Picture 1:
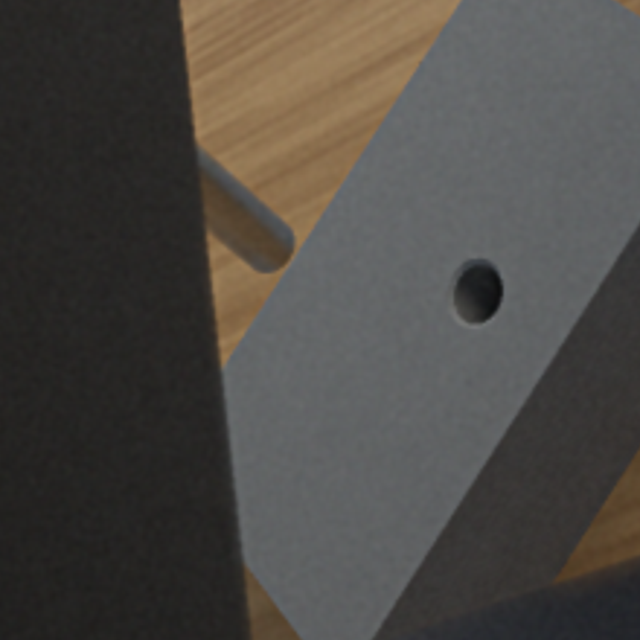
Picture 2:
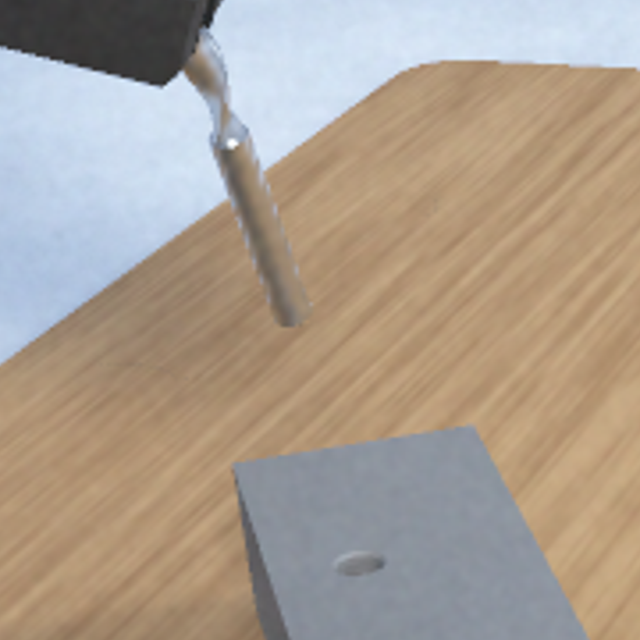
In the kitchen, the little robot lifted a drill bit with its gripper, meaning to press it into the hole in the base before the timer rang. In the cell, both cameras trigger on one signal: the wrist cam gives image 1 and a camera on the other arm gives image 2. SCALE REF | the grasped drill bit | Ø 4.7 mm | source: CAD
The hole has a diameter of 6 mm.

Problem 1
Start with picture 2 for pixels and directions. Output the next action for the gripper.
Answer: Tilt the drill bit's back end 9.4° right and 15.1° away from the camera, pivoting on its leading end. Move the drill bit 4 mm right and 1 mm toward the camera. Then push it straight in.
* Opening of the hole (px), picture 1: (475, 293)
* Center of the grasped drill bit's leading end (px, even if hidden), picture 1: (271, 247)
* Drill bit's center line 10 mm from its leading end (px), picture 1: (224, 207)
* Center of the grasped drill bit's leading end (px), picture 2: (294, 317)
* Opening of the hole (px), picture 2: (359, 563)
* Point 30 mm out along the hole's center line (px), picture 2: (328, 341)
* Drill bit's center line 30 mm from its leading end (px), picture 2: (217, 105)
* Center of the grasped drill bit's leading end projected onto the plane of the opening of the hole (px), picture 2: (330, 561)
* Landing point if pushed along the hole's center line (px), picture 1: (486, 328)

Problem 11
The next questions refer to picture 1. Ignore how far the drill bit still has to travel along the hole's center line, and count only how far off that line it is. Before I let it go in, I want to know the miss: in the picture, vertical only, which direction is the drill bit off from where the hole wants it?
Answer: Down
